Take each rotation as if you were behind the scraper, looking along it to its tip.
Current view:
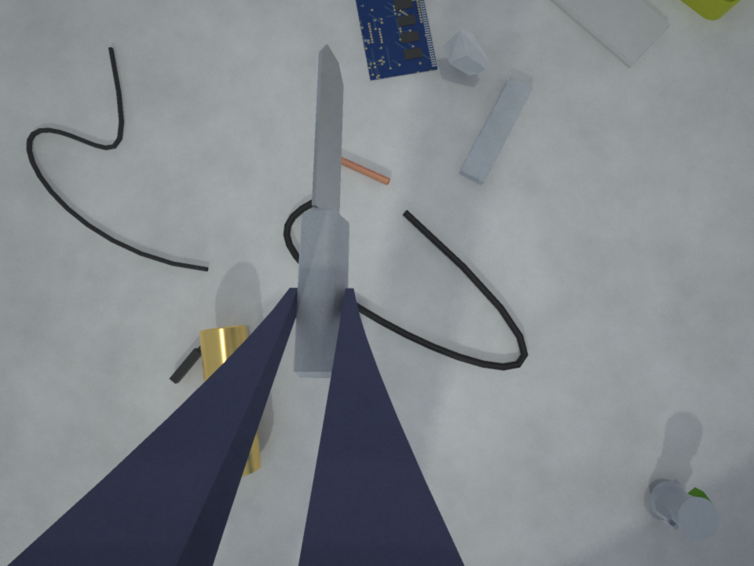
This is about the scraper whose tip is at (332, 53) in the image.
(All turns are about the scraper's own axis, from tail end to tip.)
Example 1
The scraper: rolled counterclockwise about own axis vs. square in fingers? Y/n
Yes
